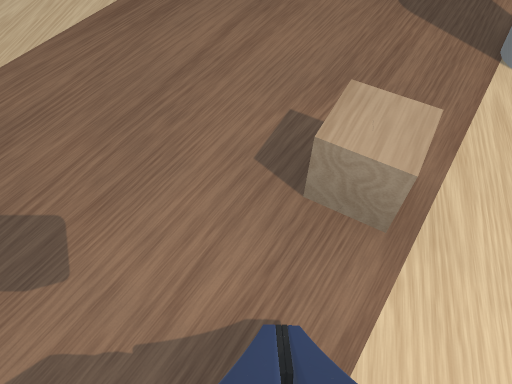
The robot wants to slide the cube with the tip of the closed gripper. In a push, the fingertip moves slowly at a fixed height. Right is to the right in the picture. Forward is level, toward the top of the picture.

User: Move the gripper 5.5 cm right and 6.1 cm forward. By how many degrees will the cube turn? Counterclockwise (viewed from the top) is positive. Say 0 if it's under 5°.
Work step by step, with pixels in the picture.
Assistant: The push goes from (280, 338) to (387, 209).
In the picture, it goes mostly up.
The center of mass is at (368, 156). Projected to the push's height, it's at (361, 175).
The push's line passes right of the center of mass.
Pushing up, right of the center of mass, turns it counterclockwise.
Answer: 20
